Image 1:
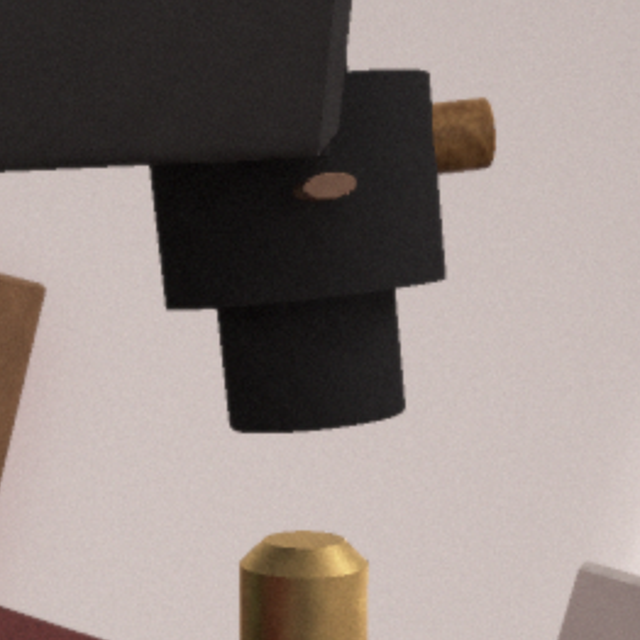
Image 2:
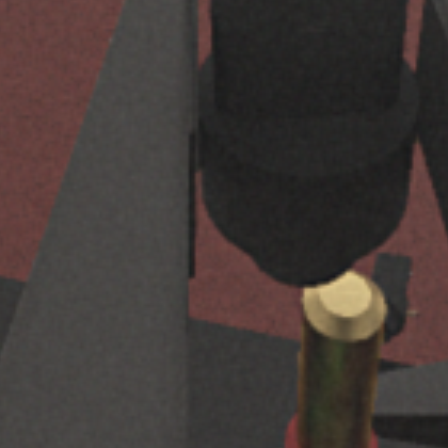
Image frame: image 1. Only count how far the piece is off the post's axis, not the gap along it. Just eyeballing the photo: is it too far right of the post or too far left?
It's too far right.

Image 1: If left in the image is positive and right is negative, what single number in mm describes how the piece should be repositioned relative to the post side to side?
+1 mm

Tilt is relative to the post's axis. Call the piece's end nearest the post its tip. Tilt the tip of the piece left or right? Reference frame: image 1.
Left

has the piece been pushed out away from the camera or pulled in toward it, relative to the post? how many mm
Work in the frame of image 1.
pushed out away from the camera, 6 mm
